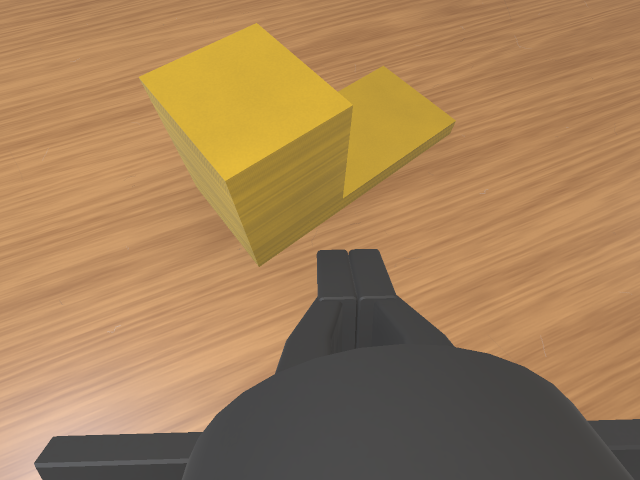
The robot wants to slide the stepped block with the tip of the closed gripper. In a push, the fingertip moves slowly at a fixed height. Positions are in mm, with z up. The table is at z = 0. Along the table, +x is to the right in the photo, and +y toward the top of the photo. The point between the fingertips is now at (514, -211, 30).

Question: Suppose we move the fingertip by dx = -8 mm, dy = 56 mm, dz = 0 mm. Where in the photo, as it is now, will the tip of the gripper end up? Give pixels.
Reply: (326, 160)

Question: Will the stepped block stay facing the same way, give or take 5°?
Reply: No.

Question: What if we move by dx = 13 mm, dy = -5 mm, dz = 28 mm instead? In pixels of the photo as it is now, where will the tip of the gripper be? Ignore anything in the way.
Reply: (398, 264)

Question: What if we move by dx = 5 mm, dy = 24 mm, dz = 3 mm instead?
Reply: (359, 219)
